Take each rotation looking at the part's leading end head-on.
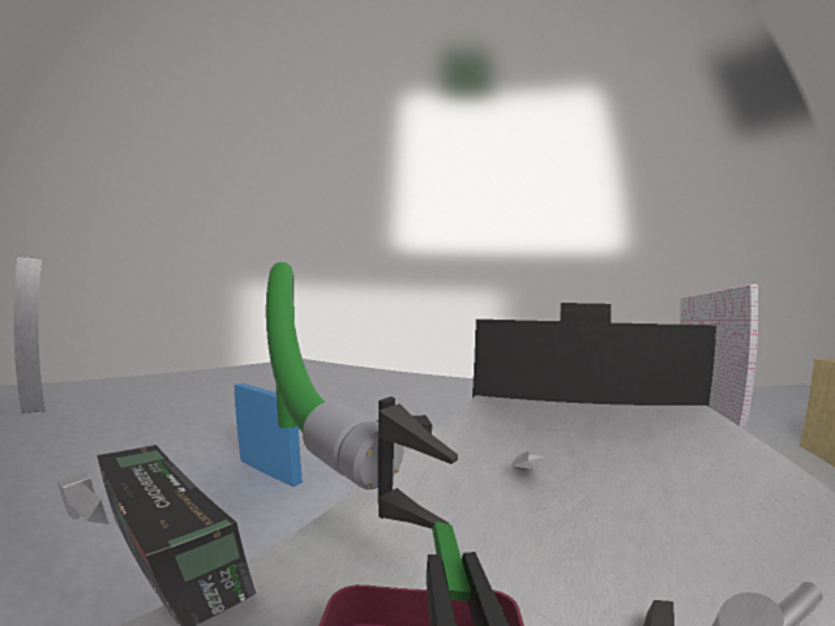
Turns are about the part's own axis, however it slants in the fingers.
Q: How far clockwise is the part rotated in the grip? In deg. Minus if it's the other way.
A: -16.0

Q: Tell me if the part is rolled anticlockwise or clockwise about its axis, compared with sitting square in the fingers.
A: anticlockwise
